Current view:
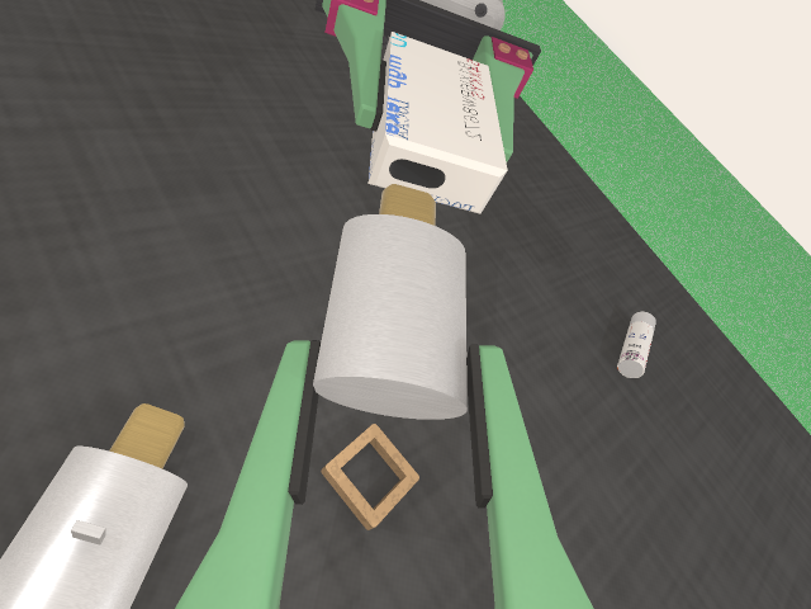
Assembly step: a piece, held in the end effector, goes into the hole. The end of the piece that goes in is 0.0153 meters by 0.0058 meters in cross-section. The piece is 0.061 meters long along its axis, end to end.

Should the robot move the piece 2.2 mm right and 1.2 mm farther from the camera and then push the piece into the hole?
No. Tilt the piece's tail end 3.1° right, pivoting on its tip. Twist it 2.1° clockwise, as seen from its tail end. Then make that move, and slide it straight in.
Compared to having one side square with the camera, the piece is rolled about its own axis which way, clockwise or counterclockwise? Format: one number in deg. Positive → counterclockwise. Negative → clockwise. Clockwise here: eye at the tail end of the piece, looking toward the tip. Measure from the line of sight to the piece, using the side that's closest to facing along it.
-13.1
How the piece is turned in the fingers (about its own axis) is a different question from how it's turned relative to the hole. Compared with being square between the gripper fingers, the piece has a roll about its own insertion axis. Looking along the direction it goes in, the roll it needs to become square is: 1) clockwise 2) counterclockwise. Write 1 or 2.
2
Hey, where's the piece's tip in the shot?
[409, 195]
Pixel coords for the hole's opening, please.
[417, 174]
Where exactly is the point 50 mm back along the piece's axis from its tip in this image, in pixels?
[395, 352]
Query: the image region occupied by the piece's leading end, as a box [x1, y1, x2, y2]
[385, 184, 432, 205]
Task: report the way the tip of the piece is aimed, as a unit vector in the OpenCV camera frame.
[0.06, -0.81, 0.58]
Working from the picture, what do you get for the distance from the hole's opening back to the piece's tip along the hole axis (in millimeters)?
10.6 mm
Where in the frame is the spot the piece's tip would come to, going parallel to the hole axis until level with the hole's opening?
[409, 170]
